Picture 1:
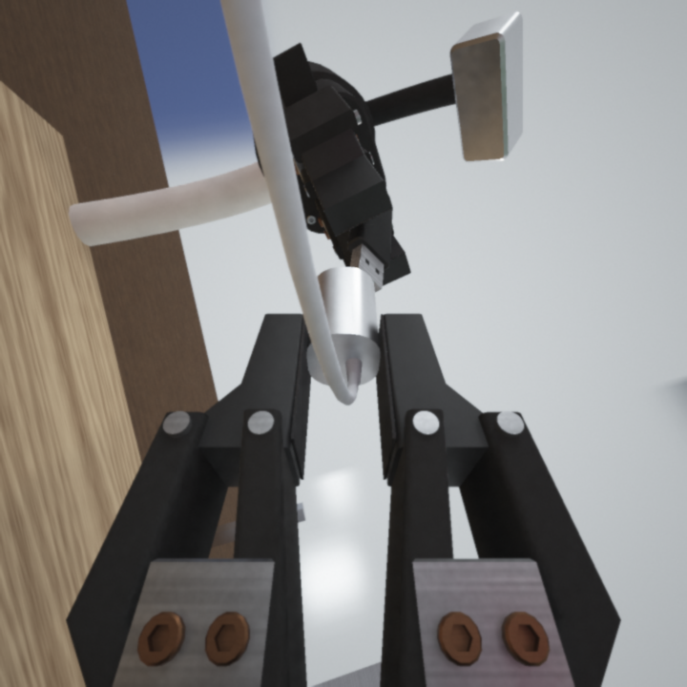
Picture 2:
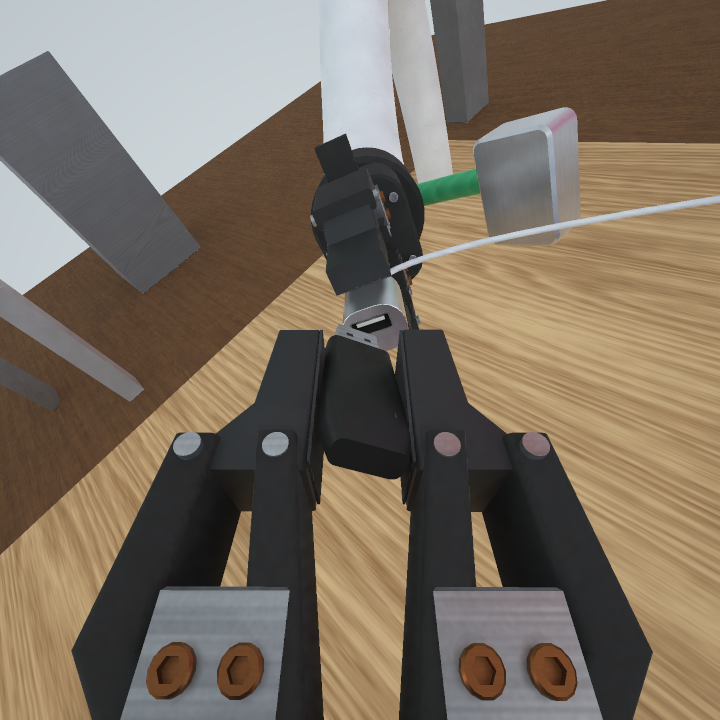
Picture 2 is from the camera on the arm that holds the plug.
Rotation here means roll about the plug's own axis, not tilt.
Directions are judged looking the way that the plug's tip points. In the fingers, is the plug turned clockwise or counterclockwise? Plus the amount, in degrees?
21° clockwise
